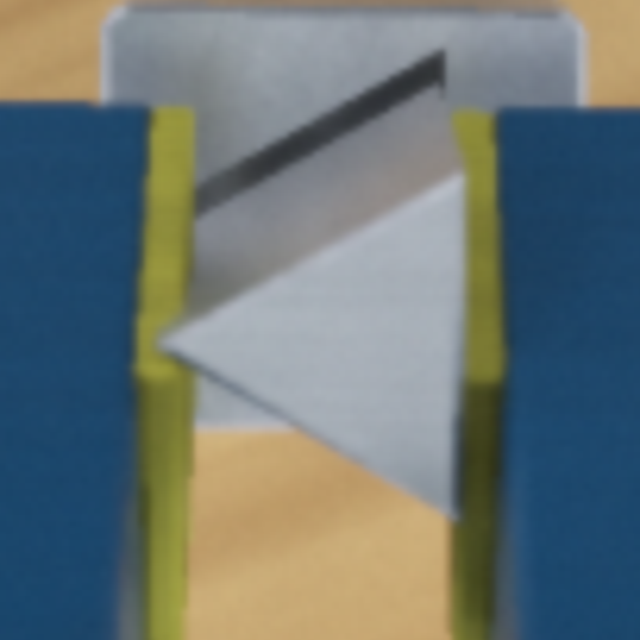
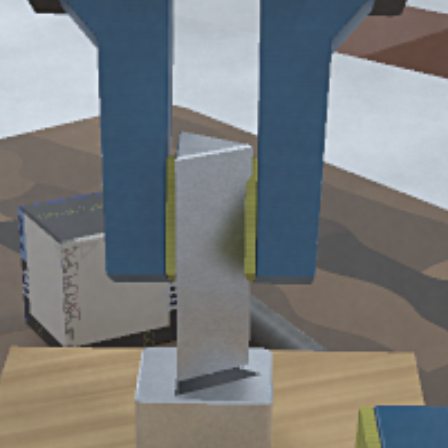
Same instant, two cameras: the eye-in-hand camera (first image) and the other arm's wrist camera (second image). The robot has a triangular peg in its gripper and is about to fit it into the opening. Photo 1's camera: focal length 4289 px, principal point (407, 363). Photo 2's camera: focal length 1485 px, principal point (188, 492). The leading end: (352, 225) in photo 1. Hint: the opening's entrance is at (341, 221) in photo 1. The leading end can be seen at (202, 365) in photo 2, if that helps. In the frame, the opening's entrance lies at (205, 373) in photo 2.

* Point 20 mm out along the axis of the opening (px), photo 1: (343, 276)
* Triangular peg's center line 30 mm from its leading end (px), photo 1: (358, 315)
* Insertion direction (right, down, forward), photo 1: [-0.02, -0.15, 0.99]
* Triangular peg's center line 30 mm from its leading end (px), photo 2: (202, 199)
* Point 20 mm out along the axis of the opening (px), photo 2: (205, 265)
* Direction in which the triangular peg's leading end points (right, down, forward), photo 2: [0.01, 0.85, 0.53]
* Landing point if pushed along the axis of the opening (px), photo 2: (202, 373)
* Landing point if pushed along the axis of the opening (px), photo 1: (352, 221)

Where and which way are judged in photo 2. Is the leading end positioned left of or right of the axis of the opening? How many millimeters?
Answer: Left, 1 mm
